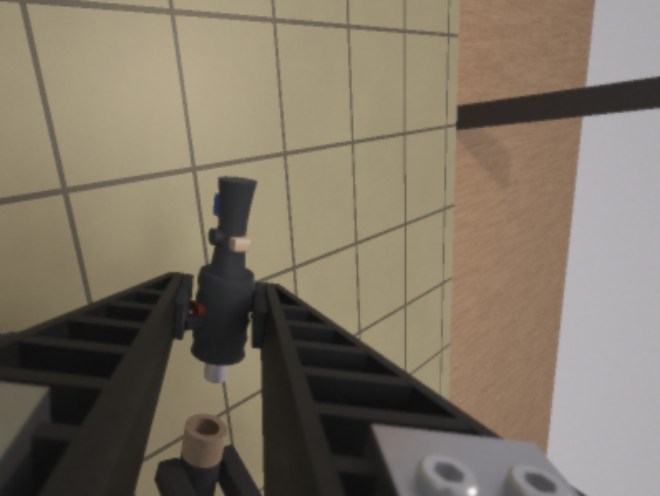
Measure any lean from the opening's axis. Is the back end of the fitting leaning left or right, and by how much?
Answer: Left, 2.9°

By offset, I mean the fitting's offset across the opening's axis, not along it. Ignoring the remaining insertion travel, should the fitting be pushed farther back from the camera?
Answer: No.

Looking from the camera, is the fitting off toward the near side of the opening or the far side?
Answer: Far side
